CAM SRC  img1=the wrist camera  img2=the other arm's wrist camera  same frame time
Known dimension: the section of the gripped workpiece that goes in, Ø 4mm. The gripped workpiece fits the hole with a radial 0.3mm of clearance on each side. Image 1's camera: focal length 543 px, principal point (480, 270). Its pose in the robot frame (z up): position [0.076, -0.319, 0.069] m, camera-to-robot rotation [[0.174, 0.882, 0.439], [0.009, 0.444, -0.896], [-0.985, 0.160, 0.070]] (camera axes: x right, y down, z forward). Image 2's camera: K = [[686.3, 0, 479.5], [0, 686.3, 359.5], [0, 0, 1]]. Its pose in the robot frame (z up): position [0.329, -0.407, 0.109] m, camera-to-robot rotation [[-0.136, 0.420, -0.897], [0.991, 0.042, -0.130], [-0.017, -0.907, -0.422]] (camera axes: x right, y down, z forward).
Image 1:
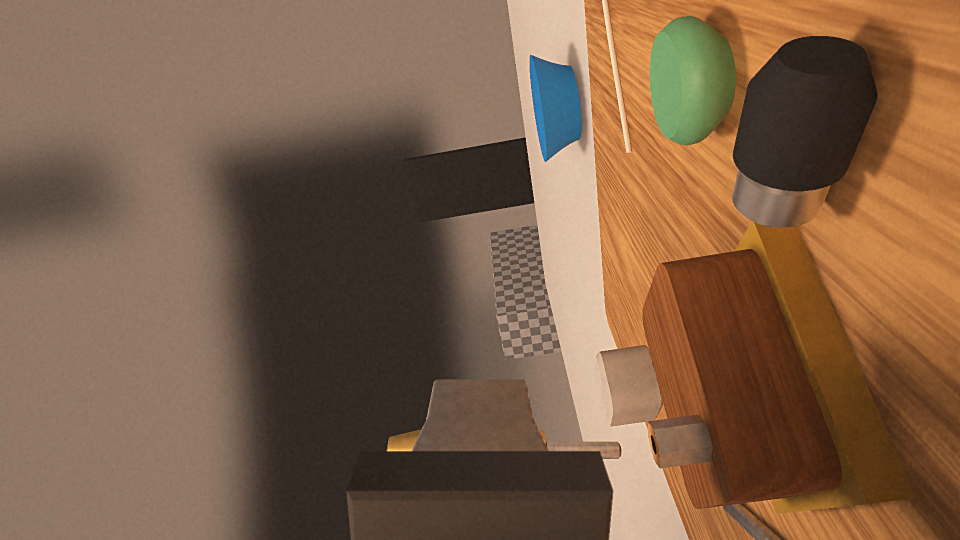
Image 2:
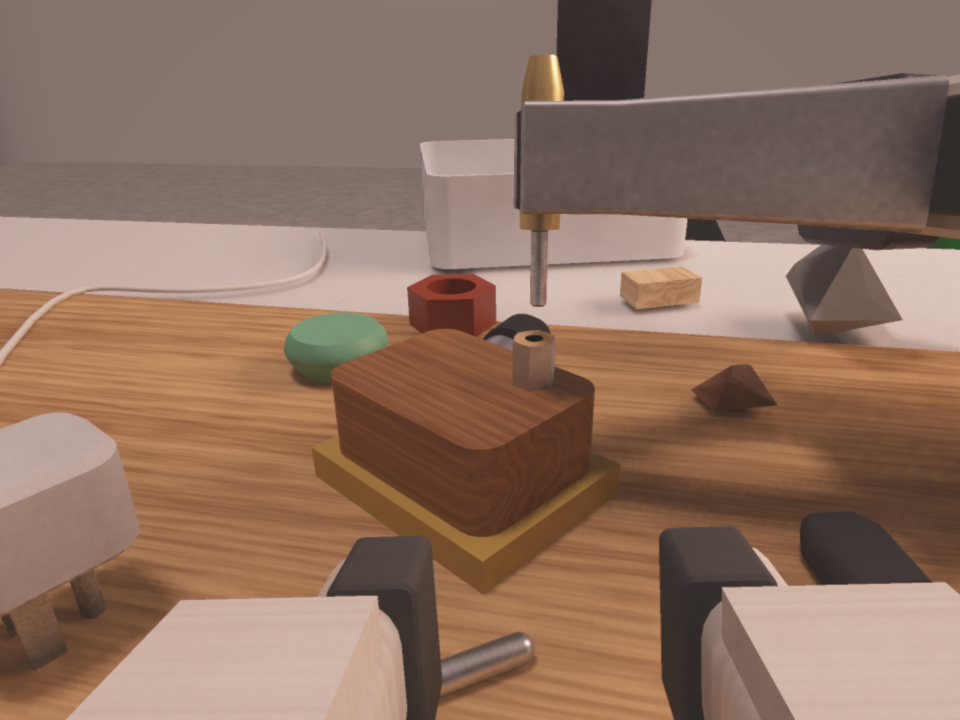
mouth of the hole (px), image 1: (653, 444)
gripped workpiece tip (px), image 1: (619, 450)
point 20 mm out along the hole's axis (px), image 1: (569, 456)
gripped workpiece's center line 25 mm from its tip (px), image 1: (514, 450)
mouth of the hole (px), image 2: (534, 338)
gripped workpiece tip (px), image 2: (538, 306)
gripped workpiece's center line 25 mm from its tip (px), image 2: (540, 197)
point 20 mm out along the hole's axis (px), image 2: (535, 258)
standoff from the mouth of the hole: 8.1 mm
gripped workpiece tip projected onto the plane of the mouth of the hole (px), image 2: (537, 337)
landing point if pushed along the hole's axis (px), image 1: (654, 445)

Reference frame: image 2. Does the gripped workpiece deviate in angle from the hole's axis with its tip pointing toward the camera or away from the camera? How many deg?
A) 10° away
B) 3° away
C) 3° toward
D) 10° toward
D

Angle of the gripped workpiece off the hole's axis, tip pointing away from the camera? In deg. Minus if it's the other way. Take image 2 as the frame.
-10

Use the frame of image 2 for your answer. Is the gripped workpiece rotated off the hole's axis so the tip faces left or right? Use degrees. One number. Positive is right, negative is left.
0
